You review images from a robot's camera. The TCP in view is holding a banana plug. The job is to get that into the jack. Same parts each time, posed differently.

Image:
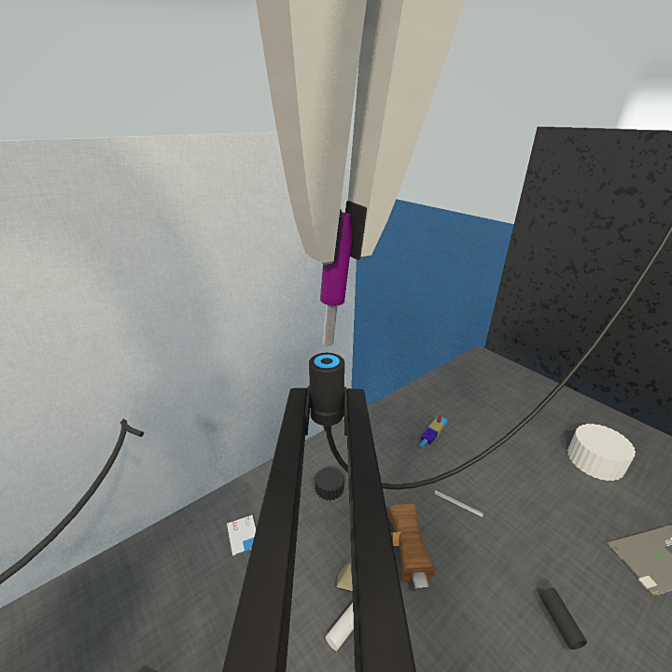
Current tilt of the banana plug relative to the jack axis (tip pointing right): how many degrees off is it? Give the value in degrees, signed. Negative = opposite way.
-5
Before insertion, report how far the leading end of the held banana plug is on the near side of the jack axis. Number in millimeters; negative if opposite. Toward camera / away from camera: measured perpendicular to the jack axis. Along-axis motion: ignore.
-1.5
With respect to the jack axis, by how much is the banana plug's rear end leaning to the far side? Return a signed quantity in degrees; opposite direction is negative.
-3
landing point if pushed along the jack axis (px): (327, 359)

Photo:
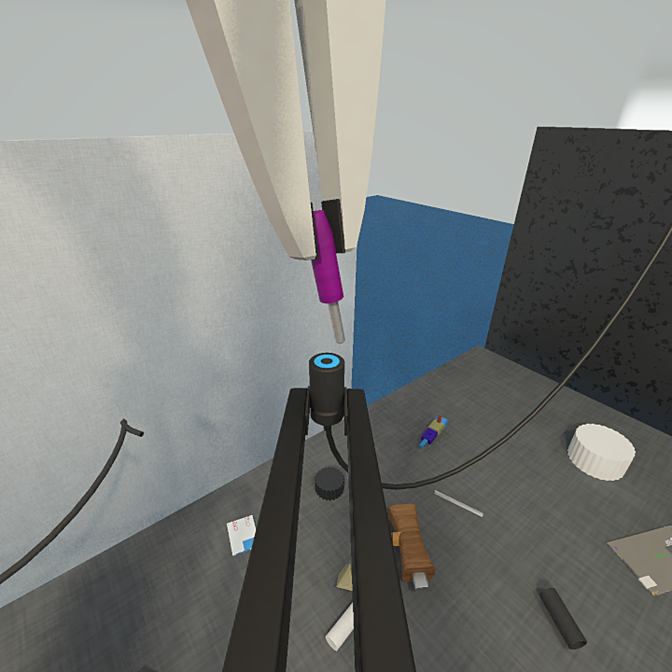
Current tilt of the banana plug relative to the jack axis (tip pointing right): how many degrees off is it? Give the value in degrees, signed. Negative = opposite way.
10
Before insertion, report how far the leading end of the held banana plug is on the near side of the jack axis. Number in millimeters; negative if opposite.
-2.1
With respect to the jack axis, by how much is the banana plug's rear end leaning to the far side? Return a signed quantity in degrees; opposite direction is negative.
-2
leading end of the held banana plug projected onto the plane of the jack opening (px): (339, 358)

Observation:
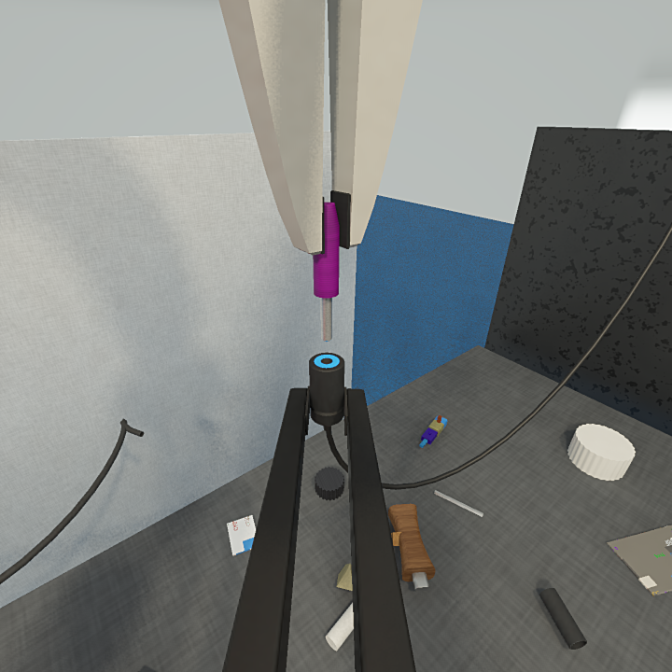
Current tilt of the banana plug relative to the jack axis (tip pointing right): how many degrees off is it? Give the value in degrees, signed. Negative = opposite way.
0
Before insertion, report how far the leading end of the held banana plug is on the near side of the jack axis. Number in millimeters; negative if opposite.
0.0
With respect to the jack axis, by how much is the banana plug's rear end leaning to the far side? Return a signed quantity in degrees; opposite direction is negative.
0
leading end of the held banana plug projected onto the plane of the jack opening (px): (326, 361)

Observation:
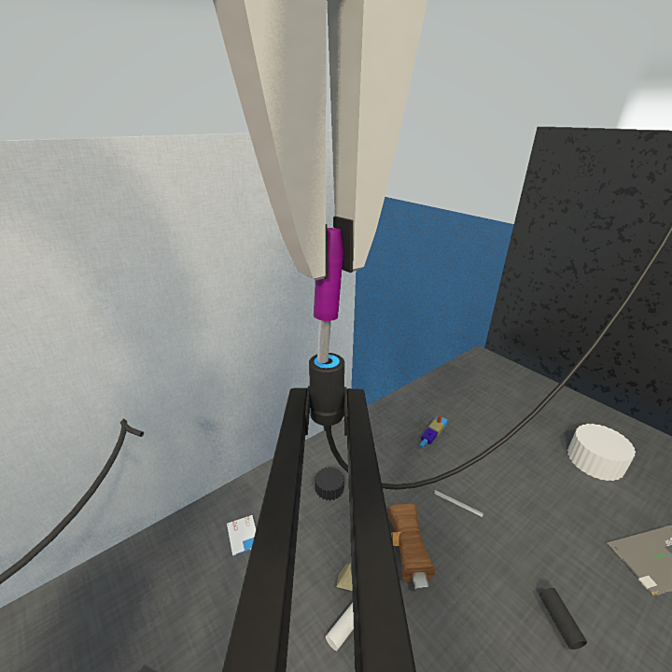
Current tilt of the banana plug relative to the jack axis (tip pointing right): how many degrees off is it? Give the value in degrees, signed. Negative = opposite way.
-4
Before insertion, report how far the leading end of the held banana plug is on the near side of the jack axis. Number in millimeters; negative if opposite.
2.9
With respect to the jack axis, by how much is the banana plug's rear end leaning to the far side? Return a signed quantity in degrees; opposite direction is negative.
2
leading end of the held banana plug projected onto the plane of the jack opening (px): (322, 365)

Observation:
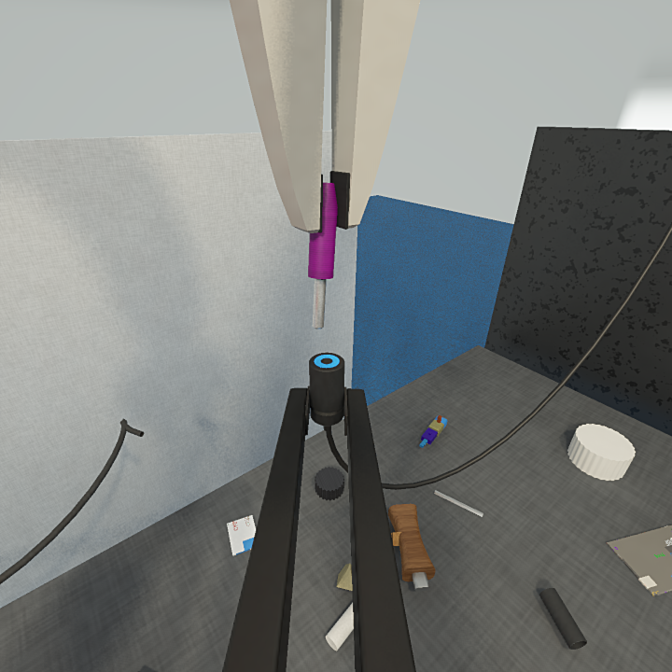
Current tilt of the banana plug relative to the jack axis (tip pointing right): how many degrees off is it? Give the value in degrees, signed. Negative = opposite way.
-4
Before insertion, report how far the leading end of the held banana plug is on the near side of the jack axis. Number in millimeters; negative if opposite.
2.5
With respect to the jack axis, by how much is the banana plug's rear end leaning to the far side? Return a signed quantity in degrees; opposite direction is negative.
10
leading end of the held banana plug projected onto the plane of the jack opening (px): (318, 364)

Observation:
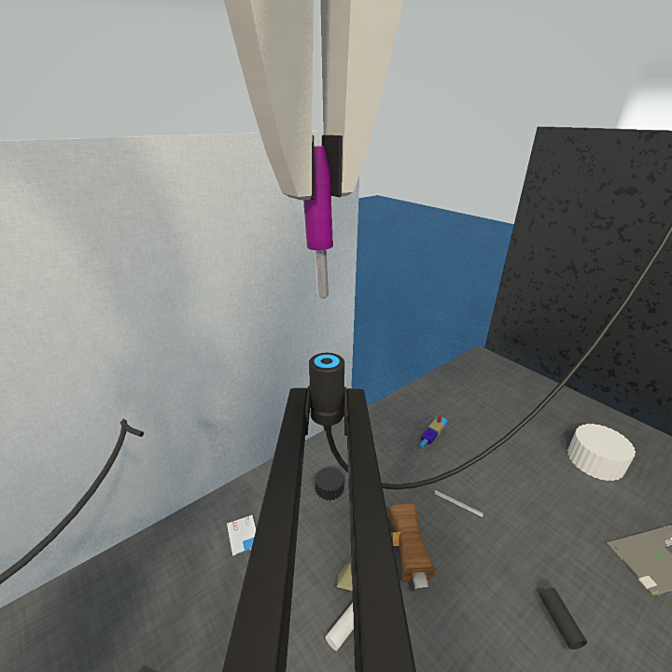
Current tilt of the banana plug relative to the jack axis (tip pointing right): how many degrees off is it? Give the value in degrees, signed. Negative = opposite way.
2
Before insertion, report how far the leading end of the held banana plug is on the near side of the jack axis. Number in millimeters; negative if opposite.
-2.7
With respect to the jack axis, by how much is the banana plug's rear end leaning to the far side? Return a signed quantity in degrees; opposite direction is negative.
-2
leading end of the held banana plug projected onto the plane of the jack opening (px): (323, 357)

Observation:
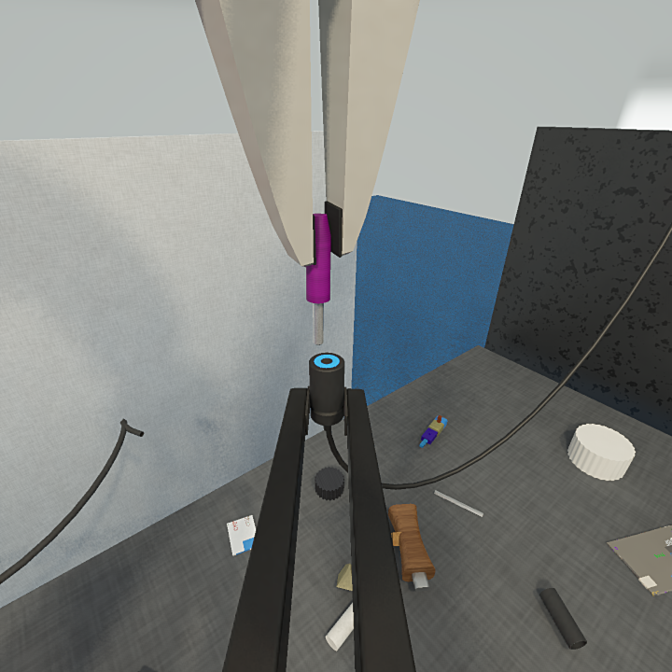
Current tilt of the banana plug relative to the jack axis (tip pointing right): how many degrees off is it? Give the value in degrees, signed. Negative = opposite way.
-1
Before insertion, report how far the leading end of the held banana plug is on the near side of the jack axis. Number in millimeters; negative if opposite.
-5.3
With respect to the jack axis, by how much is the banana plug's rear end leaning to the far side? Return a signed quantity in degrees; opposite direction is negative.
2
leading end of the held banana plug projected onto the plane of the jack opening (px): (318, 354)

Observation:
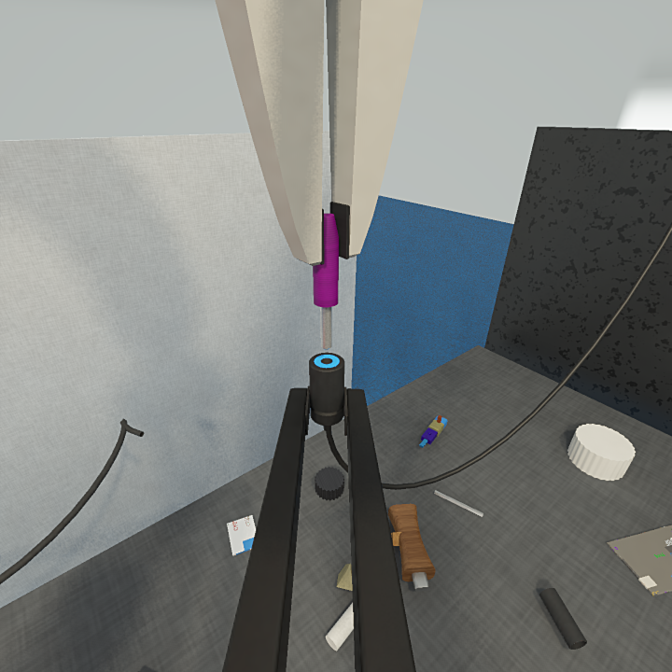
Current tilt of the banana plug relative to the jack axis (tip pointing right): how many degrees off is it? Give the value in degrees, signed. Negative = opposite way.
0
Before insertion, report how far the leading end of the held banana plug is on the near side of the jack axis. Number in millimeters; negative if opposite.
0.0
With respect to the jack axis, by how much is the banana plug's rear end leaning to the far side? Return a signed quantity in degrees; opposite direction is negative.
0
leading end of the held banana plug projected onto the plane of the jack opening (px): (326, 361)
